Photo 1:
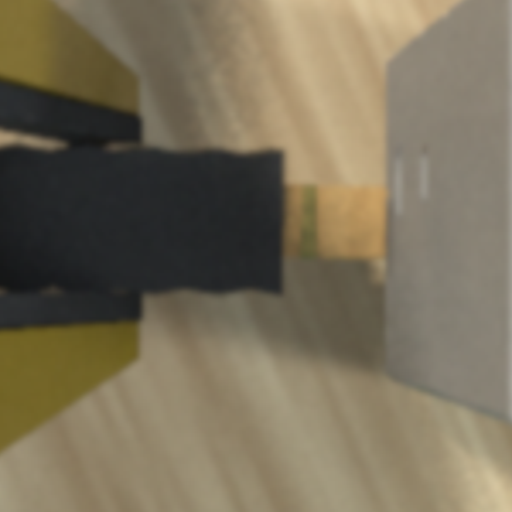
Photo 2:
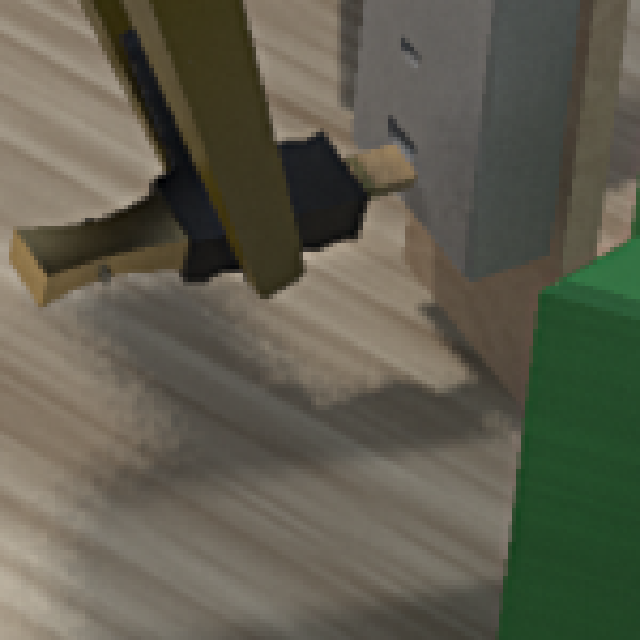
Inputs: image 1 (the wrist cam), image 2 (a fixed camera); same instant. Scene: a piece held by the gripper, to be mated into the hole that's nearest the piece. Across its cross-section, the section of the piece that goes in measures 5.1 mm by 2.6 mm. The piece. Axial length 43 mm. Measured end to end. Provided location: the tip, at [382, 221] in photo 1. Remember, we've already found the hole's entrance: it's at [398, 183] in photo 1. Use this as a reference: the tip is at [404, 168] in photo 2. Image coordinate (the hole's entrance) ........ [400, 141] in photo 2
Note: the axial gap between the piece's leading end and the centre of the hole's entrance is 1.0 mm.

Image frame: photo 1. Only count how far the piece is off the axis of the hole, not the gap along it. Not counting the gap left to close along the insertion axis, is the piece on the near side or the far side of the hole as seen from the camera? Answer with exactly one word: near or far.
far
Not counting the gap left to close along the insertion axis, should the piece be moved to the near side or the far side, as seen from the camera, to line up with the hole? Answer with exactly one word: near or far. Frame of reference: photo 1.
near
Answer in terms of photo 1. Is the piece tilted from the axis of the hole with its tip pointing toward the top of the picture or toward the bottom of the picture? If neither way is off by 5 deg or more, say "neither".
neither
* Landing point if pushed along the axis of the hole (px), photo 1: [396, 222]
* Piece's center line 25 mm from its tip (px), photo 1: [22, 217]
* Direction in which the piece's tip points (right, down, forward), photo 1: [0.97, 0.01, 0.23]
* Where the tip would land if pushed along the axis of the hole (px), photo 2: [413, 165]
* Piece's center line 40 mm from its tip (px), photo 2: [58, 260]
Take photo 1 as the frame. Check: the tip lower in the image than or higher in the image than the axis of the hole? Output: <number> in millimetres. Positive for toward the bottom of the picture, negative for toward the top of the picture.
2.7
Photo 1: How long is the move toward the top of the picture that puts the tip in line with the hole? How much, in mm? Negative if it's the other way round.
2.7
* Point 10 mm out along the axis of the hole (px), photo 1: [256, 182]
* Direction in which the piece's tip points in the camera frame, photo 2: [0.89, -0.21, 0.41]
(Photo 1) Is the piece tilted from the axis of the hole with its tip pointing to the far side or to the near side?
Far side
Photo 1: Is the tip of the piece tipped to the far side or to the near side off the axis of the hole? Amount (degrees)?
Far side, 4 deg
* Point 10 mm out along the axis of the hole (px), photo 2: [315, 169]
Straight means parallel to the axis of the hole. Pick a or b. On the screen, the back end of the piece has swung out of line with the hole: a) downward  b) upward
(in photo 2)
b
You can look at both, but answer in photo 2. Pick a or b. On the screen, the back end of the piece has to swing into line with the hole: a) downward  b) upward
a
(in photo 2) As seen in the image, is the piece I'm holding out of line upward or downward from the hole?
downward
